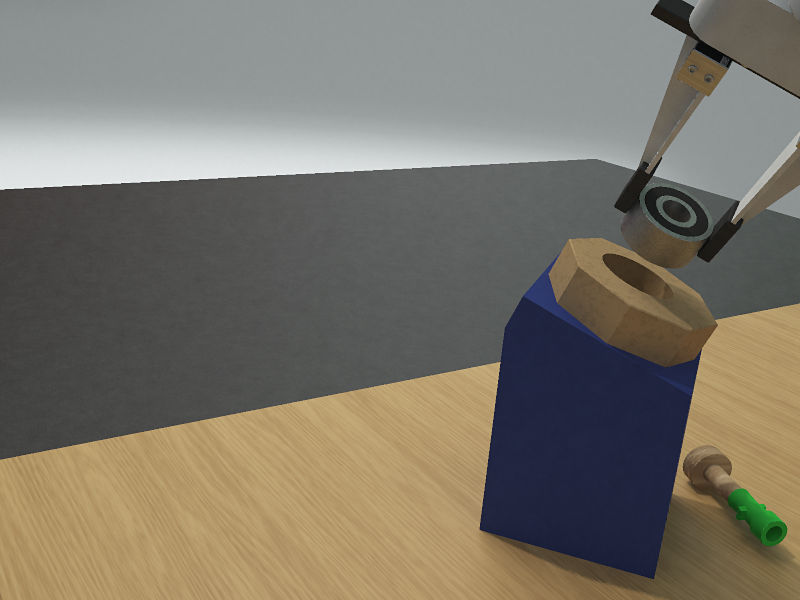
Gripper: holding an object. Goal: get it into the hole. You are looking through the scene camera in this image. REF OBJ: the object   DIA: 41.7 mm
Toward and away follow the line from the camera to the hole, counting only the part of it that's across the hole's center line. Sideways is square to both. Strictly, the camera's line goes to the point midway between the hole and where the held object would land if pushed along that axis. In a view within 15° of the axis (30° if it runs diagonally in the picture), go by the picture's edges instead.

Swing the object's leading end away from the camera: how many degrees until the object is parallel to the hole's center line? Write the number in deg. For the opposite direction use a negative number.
-21
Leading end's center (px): (657, 238)
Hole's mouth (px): (637, 275)
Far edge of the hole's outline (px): (643, 266)
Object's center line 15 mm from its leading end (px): (671, 218)
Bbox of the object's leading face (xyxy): [620, 210, 693, 268]
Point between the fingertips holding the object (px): (665, 225)
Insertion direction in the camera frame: [-0.41, 0.81, 0.43]
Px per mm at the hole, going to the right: 1.9
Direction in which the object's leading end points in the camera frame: [-0.28, 0.63, 0.72]
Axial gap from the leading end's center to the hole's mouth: 21.8 mm
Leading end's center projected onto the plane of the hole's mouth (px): (635, 272)
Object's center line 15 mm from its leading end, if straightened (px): (672, 214)
